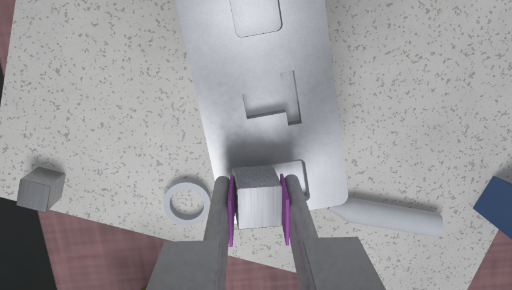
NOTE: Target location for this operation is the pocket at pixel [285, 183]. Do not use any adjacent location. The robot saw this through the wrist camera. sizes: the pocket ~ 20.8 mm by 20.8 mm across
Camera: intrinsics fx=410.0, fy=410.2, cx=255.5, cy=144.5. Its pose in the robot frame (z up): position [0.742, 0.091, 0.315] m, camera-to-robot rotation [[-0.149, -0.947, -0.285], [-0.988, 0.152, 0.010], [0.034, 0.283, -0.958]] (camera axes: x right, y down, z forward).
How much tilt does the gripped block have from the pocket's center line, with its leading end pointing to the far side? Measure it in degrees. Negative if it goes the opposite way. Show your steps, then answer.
Leading end at (252, 185)
20 mm back along its center line: (258, 203)
If it were straight, that would be at (254, 202)
The difference has a component of 1.7 px to the far side
At about 2.13 px/mm, that's 1.7 / 2.13 = 0.8 mm
Its rear end leans asin(0.8 / 20) = 2° that way, so its leading end points to the near side
=> -2
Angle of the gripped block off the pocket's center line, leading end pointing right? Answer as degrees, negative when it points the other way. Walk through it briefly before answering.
Leading end at (252, 185)
20 mm back along its center line: (258, 203)
If it were straight, that would be at (254, 202)
The difference has a component of 4.4 px right
At about 2.32 px/mm, that's 4.4 / 2.32 = 1.9 mm
Its rear end leans asin(1.9 / 20) = 5° that way, so its leading end points left
=> -5
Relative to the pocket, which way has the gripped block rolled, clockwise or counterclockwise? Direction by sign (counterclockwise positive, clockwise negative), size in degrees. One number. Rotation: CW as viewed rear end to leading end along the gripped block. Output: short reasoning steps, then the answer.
Across its leading end, its midline runs from (233, 186) to (272, 184)
Matched to the pocket, that would run from (233, 189) to (271, 181)
So it's rolled about 9° clockwise
=> -9
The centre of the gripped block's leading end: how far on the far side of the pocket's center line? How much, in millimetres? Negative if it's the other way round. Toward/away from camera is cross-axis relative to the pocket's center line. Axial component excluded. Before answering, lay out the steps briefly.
Leading end at (252, 185), pocket at (285, 183)
Gap along the axis ≈ 8.3 mm
Pushed straight in, it lands at (252, 179)
Its miss has a component of 10.1 px to the near side
Scale that way ≈ 1.87 px/mm
Offset = 10.1 / 1.87 = 5.4 mm
=> -5.4
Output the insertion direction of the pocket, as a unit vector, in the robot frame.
[0.00, 0.00, -1.00]
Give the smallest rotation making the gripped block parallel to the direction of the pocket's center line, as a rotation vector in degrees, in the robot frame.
[-5, 2, 0]
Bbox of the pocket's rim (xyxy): [260, 160, 308, 206]
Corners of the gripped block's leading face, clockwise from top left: (232, 168), (272, 165), (272, 201), (234, 204)
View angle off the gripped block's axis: 24 degrees
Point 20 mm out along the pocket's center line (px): (289, 200)
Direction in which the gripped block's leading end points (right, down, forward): [-0.13, -0.30, 0.94]
